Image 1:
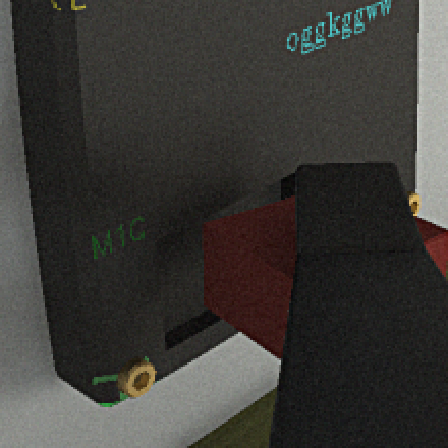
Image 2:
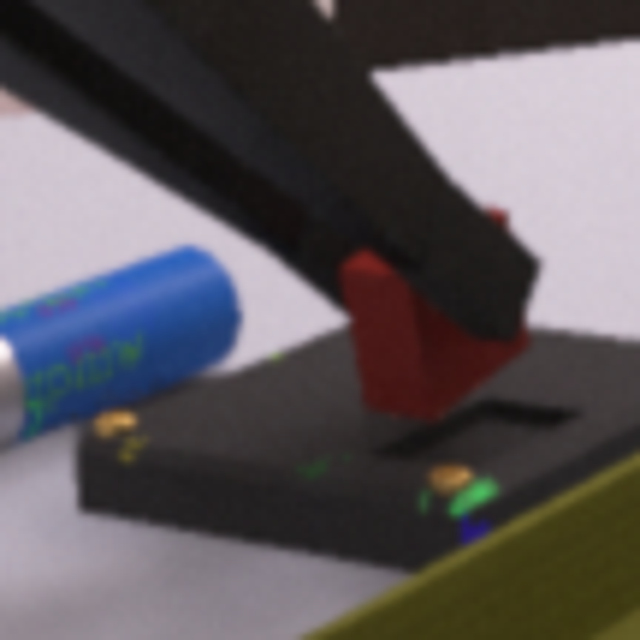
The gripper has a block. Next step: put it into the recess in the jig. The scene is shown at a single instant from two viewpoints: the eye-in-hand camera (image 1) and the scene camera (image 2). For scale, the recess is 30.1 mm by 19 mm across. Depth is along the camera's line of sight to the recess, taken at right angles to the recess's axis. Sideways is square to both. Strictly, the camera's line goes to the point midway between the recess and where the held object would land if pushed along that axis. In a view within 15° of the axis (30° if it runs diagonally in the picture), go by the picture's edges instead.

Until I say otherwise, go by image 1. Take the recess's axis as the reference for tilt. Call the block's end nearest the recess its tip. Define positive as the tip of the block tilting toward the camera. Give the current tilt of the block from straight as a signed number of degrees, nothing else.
-9
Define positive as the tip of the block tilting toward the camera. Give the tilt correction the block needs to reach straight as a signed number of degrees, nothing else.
9
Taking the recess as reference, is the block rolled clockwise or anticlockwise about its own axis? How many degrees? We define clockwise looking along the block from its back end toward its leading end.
clockwise, 3°
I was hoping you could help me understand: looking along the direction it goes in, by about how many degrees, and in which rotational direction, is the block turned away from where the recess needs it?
3° clockwise
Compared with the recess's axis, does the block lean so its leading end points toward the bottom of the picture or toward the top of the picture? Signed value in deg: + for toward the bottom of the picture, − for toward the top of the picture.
-7
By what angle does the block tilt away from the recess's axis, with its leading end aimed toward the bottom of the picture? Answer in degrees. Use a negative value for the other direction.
-7
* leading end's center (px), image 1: (272, 241)
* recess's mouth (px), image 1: (235, 258)
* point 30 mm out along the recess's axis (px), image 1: (405, 324)
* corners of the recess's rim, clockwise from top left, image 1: (156, 240), (297, 170), (299, 271), (166, 351)
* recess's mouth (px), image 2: (479, 432)
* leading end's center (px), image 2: (449, 379)
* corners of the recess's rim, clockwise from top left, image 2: (366, 453), (486, 397), (588, 412), (472, 471)
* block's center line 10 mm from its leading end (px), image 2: (438, 316)
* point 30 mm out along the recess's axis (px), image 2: (469, 228)
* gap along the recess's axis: 7.1 mm
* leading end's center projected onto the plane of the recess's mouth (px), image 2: (451, 427)
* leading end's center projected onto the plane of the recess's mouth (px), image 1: (235, 227)
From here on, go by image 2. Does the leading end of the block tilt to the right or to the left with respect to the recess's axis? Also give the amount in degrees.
right, 7°
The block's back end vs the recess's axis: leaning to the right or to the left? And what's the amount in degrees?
left, 7°
